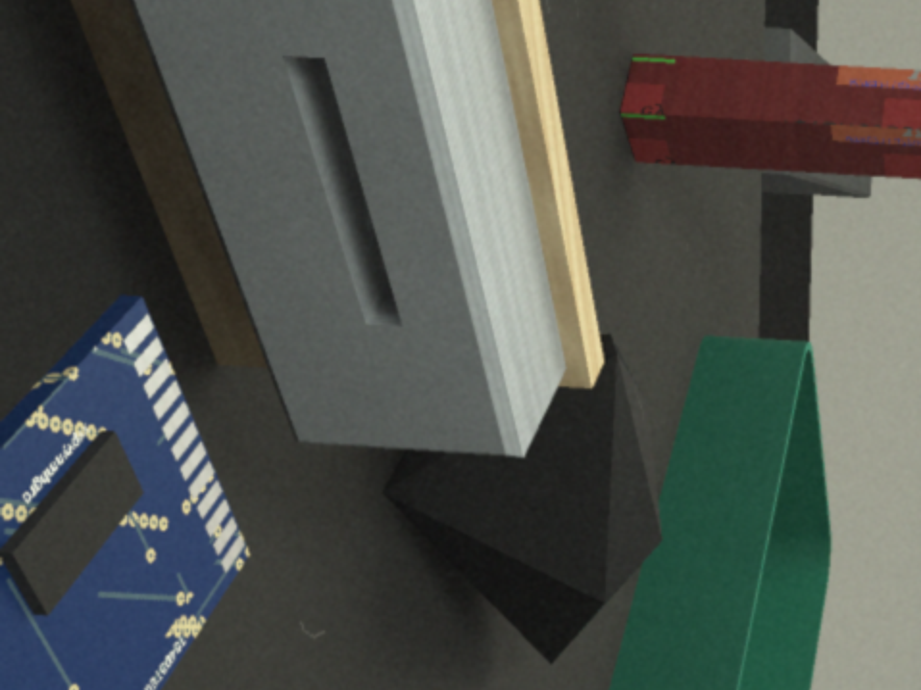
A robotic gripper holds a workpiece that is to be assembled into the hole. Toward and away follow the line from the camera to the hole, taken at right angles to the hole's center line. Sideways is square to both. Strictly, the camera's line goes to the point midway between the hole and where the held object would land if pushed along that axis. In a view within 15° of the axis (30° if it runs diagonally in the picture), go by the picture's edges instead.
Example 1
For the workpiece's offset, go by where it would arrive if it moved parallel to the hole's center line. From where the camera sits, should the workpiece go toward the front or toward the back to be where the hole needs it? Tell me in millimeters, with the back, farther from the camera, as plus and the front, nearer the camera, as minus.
-2.8 mm
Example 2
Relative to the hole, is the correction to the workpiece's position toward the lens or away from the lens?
Toward the lens
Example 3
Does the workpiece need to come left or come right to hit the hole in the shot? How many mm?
Left, 1.7 mm
